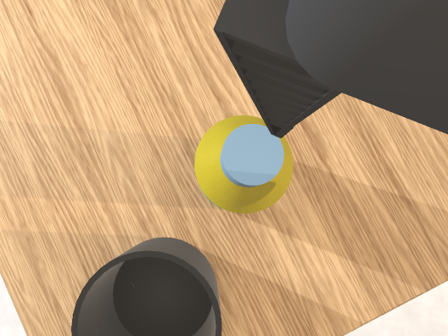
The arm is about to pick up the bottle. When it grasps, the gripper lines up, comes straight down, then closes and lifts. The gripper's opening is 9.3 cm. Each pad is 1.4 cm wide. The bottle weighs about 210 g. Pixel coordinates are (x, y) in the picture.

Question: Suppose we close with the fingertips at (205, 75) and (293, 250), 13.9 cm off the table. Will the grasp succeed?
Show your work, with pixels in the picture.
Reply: Way in: clear.
The fingers overlap it by 1.1 cm from their tips.
Width at the pads: 2.7 cm
Once gripped, the pads press on it head-on.
Weight: about 210 g
Center of mass: (238, 169), 0.2 cm horizontally from the middle of where it's gripped
The pads can hold that.
Answer: Yes
